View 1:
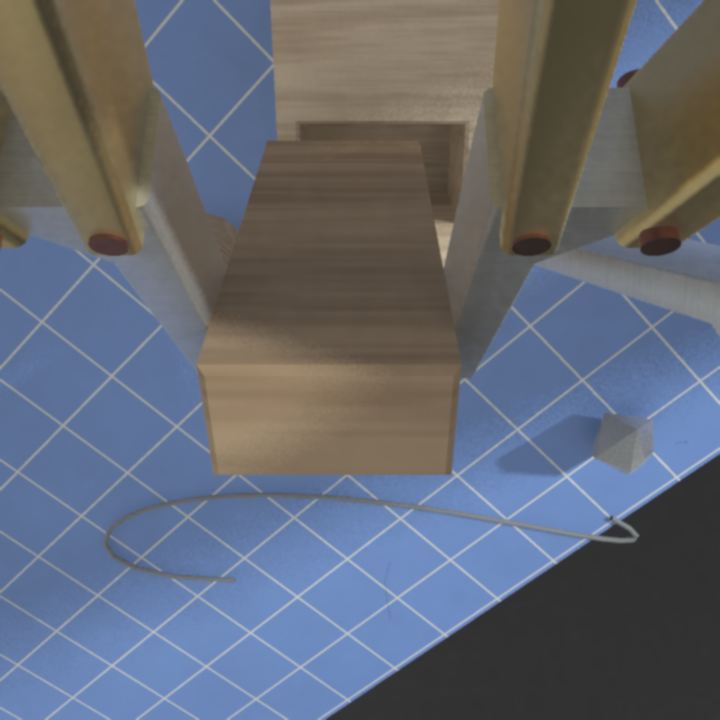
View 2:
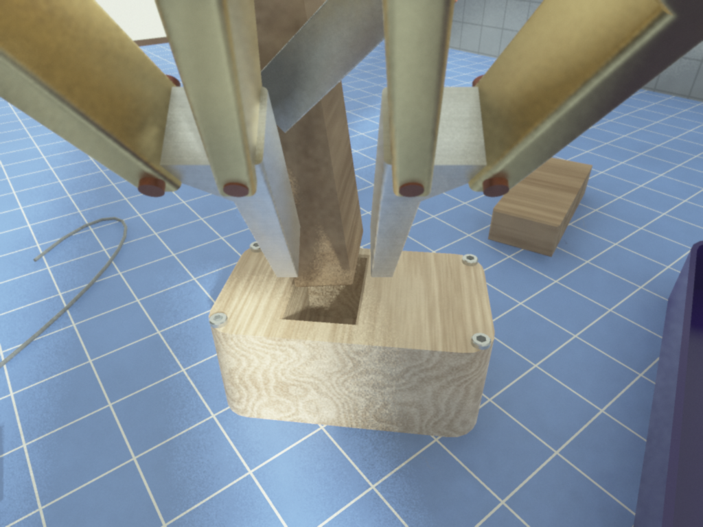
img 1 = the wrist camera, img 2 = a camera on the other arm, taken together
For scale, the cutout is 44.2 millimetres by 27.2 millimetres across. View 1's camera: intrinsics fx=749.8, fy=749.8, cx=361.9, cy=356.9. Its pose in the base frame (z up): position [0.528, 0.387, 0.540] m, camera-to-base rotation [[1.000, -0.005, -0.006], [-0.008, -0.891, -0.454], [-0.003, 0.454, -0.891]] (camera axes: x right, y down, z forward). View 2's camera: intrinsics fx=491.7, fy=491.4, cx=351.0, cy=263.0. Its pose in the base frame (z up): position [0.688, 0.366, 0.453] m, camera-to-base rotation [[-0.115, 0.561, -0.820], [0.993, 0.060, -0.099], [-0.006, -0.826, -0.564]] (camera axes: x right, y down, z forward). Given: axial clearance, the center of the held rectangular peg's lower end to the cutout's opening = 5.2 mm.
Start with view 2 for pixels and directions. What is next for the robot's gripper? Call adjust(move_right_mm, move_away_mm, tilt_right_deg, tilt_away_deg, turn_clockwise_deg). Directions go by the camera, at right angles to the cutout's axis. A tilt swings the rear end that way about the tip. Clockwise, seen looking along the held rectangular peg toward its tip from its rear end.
adjust(-2.0, -10.1, 8, -1, 0)
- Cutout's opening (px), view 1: [382, 176]
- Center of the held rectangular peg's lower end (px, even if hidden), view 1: [343, 180]
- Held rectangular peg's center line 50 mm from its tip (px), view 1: [339, 268]
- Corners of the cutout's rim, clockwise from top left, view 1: [299, 124], [466, 124], [460, 224], [302, 224]
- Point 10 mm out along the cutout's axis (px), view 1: [382, 185]
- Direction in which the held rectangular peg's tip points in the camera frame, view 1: [0.00, -0.57, 0.82]
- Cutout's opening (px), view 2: [328, 284]
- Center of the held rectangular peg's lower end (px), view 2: [332, 259]
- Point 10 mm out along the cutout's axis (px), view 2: [327, 263]
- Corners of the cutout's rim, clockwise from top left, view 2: [305, 252], [367, 256], [355, 323], [281, 317]
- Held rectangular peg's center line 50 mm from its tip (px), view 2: [309, 142]
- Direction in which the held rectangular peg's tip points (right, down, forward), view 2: [0.14, 0.83, 0.55]
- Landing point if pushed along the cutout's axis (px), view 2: [332, 269]
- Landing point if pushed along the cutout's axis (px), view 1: [344, 175]
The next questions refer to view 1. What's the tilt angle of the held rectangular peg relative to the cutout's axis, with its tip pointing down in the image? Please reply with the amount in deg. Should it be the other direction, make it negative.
-8
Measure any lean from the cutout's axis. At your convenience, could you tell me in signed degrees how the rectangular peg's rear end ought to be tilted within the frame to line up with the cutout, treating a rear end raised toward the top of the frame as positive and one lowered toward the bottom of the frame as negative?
+8°
